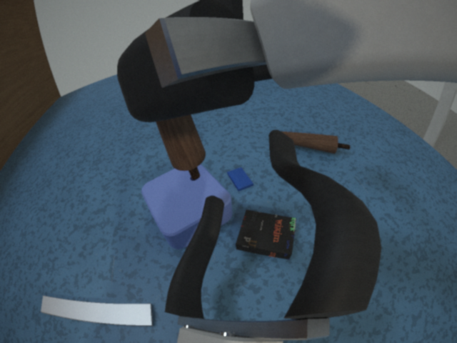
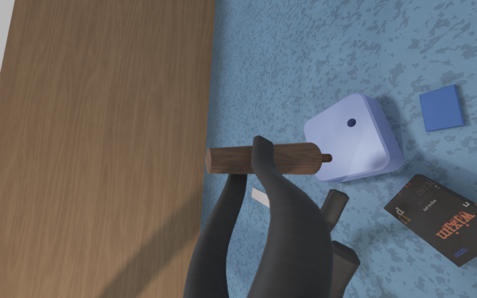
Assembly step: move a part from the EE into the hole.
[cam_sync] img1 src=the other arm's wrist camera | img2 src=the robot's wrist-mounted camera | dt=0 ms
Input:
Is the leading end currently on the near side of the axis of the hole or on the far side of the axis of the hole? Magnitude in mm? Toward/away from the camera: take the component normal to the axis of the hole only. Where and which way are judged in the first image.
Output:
38.7 mm to the near side
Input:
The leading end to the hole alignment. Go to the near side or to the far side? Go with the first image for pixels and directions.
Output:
far side
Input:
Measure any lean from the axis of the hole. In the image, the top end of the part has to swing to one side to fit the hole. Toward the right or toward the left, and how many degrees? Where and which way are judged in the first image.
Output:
Toward the right, 6°
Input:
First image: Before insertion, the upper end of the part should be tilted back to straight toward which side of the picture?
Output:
Right
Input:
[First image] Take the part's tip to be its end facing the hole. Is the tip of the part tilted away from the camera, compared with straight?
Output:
Yes
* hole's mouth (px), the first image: (193, 177)
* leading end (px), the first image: (195, 176)
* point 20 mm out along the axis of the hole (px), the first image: (190, 164)
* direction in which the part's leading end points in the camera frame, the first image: [0.14, 0.65, 0.75]
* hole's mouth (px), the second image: (351, 122)
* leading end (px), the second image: (328, 158)
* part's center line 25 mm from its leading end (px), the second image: (307, 158)
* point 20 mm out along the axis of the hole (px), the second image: (339, 119)
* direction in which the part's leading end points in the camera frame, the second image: [0.92, 0.00, 0.38]
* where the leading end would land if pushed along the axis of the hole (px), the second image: (352, 160)
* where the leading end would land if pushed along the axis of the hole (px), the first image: (202, 203)
